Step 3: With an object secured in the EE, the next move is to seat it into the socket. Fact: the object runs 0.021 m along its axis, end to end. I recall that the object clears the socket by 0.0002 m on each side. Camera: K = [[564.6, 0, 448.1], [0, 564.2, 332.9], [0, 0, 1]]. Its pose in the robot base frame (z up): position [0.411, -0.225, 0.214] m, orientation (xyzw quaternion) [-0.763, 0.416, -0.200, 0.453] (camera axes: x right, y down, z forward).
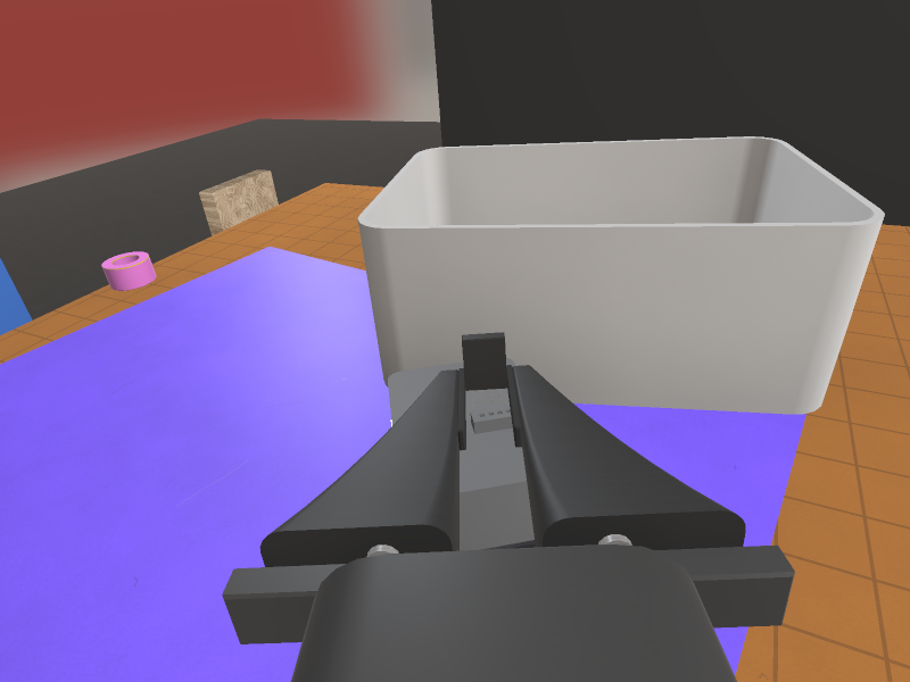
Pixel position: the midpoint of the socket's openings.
x=495, y=413
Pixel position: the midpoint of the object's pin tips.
x=487, y=404
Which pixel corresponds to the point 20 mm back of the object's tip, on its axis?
x=483, y=339
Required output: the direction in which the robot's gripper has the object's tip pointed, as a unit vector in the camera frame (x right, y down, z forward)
[0.09, 0.90, 0.43]
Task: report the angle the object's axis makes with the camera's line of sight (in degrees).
57°
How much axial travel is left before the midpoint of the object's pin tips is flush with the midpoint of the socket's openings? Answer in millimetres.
4.5 mm
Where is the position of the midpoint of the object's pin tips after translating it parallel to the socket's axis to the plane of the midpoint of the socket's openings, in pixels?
x=488, y=417
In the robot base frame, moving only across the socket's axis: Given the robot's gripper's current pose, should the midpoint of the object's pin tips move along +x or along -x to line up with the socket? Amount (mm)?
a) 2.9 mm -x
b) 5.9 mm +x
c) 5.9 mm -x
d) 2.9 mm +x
d
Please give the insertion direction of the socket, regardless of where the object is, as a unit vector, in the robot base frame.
[-0.07, -0.06, -1.00]
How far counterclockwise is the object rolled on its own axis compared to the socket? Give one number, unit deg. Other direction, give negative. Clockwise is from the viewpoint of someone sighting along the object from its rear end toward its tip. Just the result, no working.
-10
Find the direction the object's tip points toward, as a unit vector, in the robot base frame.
[-0.07, -0.06, -1.00]
